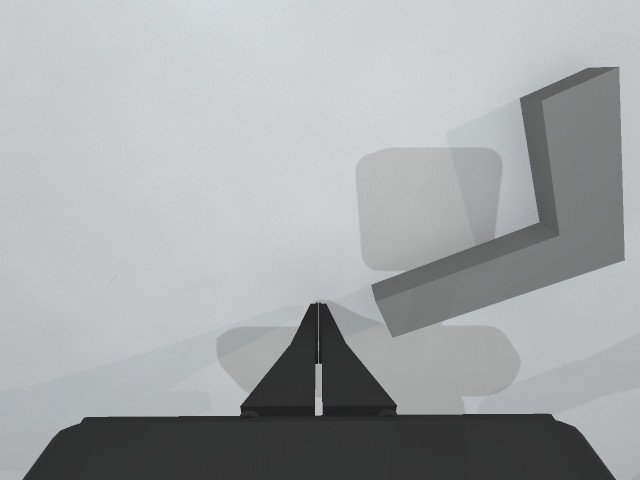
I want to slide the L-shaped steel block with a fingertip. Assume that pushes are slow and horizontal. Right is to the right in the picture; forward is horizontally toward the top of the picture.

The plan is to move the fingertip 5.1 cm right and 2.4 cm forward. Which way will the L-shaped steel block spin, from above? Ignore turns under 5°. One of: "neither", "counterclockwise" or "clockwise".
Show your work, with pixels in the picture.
The push goes from (318, 307) to (449, 258).
In the picture, it goes mostly right.
The center of mass is at (514, 237).
The push's line passes through the center of mass.
Pushing right, through the center of mass, slides it with almost no turn.
Answer: neither

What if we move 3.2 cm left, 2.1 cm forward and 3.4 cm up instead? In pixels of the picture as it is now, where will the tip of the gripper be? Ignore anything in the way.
(212, 324)

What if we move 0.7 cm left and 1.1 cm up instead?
(299, 324)

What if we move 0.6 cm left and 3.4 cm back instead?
(306, 364)

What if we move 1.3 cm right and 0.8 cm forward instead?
(350, 291)

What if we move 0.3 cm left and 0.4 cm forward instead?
(311, 299)
